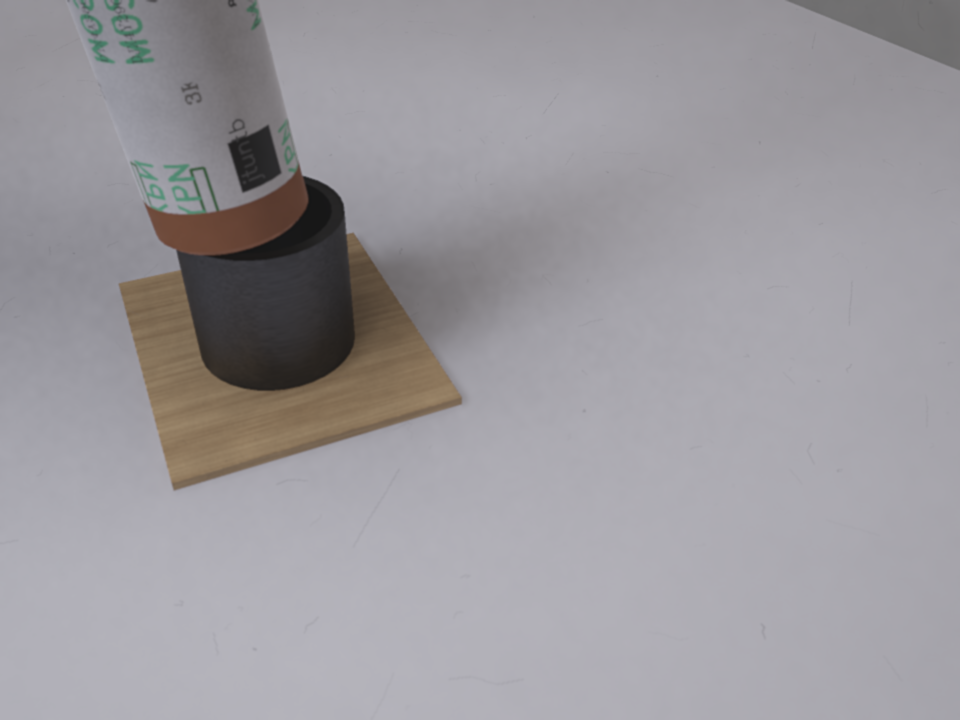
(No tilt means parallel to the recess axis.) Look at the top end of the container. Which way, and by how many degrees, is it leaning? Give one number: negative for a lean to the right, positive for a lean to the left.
+7°
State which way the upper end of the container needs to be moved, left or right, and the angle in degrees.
Right, 7 degrees
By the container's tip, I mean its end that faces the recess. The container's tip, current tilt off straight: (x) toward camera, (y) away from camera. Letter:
x
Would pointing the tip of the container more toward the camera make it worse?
Yes
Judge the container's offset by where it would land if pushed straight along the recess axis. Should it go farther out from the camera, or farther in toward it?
Farther out from the camera, 15 mm.
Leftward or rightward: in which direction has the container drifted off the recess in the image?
Leftward
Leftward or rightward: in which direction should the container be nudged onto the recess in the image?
Rightward
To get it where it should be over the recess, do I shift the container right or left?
right
